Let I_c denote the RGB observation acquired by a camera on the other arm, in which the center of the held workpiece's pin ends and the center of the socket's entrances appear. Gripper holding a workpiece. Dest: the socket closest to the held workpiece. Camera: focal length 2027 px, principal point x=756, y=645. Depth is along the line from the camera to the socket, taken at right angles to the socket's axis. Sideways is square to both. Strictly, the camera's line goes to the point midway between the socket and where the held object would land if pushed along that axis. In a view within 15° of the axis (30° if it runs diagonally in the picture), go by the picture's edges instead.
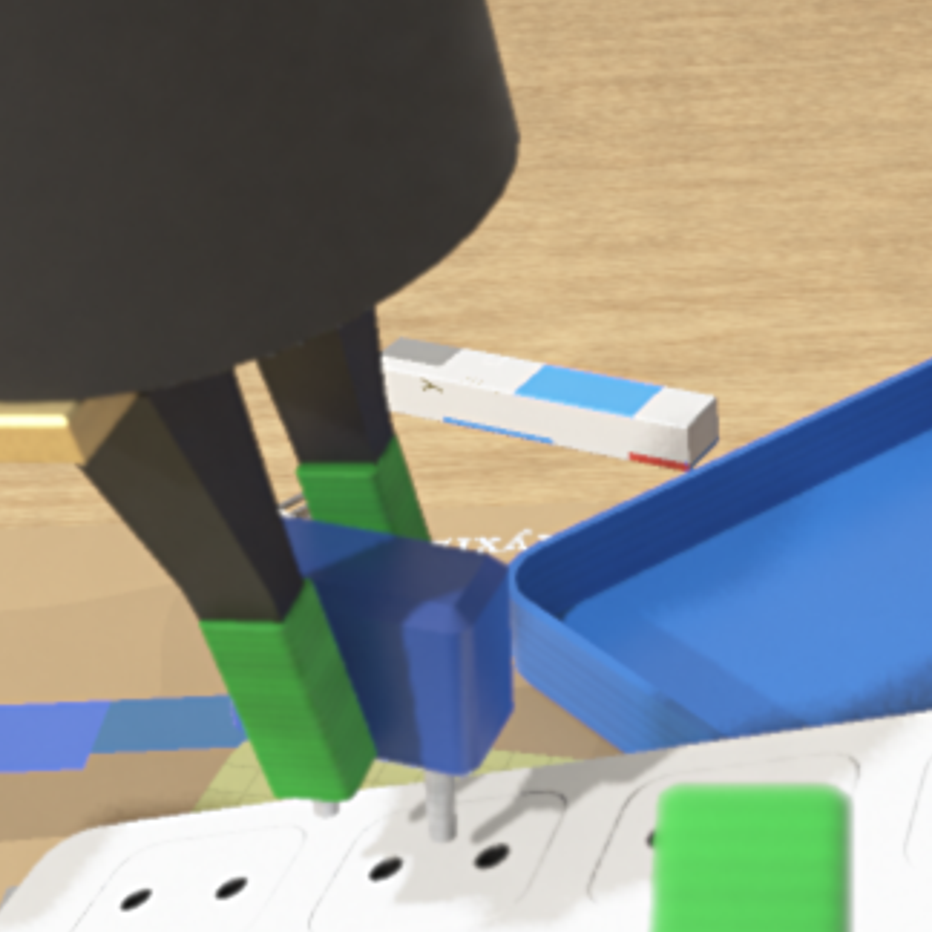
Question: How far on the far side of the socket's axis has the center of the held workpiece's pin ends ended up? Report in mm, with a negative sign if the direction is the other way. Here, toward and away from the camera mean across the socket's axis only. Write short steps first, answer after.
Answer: Tip at x=384, y=824, socket at x=438, y=862
Gap along the axis ≈ 7.9 mm
Pushed straight in, it lands at x=406, y=863
Its miss has a component of 14.9 px away from the camera
Scale that way ≈ 3.34 px/mm
Offset = 14.9 / 3.34 = 4.5 mm
Final answer: 4.5

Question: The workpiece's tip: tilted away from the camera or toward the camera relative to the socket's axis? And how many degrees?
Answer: 13° away

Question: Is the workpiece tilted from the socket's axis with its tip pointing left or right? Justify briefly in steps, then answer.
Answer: Tip at x=384, y=824
30 mm back along its center line: x=370, y=666
If it were straight, that would be at x=299, y=666
The difference has a component of 62.8 px right
At about 7.03 px/mm, that's 62.8 / 7.03 = 8.9 mm
Its rear end leans asin(8.9 / 30) = 17° that way, so its tip points left
Final answer: left

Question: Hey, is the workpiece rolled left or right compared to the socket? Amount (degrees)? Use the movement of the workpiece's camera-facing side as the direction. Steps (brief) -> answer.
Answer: Across its tip, its midline runs from x=314, y=809 to x=456, y=839
Matched to the socket, that would run from x=313, y=810 to x=456, y=838
So it's rolled about 1° left
Final answer: 1° left

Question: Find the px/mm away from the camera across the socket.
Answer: 3.4

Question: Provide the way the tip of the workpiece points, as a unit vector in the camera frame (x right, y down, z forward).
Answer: [-0.04, 0.81, 0.59]

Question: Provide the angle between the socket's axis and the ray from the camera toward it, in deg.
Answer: 59

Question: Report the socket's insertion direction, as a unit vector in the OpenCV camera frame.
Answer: [0.33, 0.81, 0.49]

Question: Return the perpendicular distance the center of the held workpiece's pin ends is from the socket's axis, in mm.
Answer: 6.2
